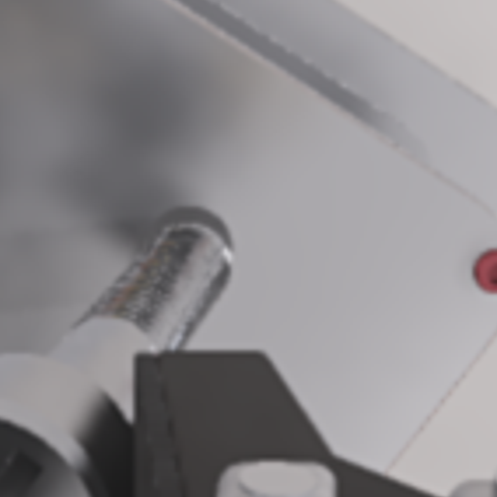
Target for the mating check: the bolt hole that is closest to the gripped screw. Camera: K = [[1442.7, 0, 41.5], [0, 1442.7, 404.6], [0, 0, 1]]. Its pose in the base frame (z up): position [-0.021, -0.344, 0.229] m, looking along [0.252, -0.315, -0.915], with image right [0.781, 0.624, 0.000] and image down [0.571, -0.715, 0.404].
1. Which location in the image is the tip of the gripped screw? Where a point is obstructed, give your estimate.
[190, 263]

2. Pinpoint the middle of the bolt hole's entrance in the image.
[187, 249]

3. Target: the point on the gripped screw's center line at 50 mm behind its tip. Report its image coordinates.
[45, 445]

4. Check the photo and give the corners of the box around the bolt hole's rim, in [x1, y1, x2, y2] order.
[142, 205, 232, 291]

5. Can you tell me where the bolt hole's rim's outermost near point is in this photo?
[175, 207]

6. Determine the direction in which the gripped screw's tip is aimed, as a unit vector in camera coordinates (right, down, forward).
[0.33, -0.38, 0.86]

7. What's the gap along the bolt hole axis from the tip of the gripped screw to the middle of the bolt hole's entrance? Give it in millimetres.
4.4 mm

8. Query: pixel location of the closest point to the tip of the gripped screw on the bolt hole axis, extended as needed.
[191, 260]

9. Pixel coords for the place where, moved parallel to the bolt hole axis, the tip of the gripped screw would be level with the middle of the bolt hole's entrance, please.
[186, 252]

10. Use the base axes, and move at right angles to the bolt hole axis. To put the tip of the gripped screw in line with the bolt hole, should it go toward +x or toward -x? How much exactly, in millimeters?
-x, 0.1 mm

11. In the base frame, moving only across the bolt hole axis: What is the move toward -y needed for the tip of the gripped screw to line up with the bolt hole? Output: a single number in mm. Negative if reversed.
-0.3

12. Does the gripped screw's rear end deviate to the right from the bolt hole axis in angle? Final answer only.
No

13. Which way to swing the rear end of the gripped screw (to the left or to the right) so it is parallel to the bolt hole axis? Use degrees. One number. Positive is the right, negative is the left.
18

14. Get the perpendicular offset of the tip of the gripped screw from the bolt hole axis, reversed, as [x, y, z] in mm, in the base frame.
[-0.1, 0.3, 0.0]

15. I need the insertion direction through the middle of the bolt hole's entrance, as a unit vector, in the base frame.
[0.00, 0.00, -1.00]

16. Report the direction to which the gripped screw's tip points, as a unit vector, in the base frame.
[0.25, 0.21, -0.94]
